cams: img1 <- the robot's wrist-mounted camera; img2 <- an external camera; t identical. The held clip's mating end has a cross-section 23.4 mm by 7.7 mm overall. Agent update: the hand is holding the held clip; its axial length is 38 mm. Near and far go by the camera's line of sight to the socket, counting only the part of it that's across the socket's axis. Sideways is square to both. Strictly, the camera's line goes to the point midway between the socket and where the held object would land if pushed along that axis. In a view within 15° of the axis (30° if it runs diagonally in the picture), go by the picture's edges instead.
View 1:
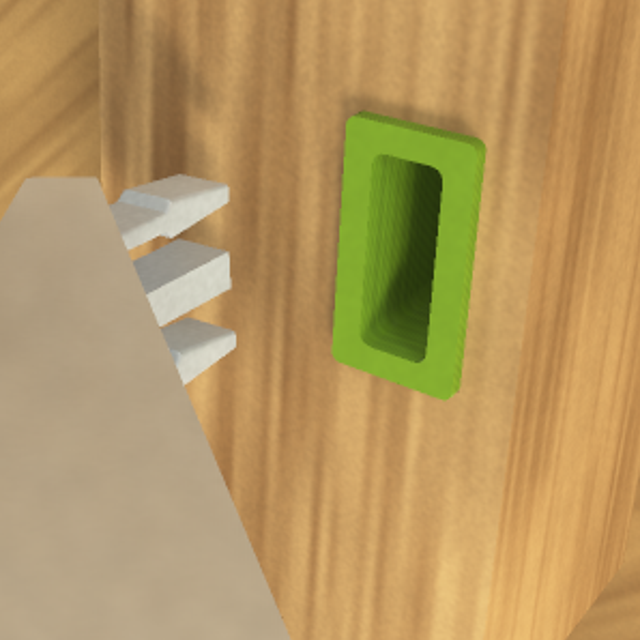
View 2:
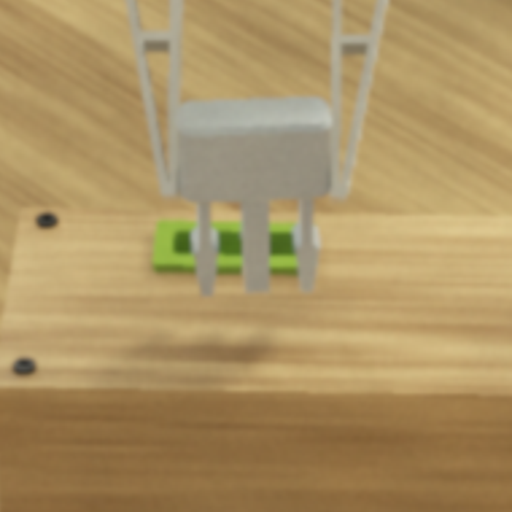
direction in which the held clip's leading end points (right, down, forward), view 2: [-0.05, 0.78, 0.62]
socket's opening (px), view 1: (399,260)
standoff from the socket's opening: 0.006 m
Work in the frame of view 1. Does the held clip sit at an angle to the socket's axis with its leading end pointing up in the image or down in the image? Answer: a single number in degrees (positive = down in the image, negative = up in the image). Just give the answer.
2
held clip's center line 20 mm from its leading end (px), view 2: (255,195)
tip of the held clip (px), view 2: (256,282)
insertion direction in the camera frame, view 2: [-0.06, 0.81, 0.58]
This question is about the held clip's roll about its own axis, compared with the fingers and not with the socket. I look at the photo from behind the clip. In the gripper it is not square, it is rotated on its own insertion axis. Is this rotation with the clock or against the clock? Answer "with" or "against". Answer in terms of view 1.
against
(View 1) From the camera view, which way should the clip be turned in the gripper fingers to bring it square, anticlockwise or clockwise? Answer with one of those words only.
clockwise
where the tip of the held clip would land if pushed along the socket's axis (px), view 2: (256,308)
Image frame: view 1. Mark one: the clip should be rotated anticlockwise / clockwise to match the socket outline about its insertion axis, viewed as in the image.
clockwise
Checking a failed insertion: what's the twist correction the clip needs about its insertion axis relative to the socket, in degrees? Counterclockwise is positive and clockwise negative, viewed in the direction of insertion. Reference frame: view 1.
-5°
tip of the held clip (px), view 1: (206,261)
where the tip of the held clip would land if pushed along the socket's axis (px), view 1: (235,244)
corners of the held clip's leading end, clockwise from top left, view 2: (198,272), (310,267), (314,291), (200,297)
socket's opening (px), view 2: (235,243)
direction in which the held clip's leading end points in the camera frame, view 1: [0.68, -0.31, 0.66]
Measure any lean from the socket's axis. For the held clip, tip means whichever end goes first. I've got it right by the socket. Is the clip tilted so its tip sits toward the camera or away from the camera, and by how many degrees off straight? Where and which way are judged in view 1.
Tip toward the camera, 2°
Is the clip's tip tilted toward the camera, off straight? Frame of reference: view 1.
Yes.
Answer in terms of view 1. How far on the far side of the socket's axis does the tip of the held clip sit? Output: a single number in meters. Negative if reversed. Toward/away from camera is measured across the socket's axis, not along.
0.019
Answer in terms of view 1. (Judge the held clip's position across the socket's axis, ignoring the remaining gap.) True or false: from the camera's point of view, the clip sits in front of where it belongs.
False
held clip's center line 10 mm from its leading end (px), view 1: (152,290)
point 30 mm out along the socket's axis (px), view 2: (235,110)
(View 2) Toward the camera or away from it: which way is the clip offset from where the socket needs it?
Toward
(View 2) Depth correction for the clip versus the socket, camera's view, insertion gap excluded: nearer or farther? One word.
farther
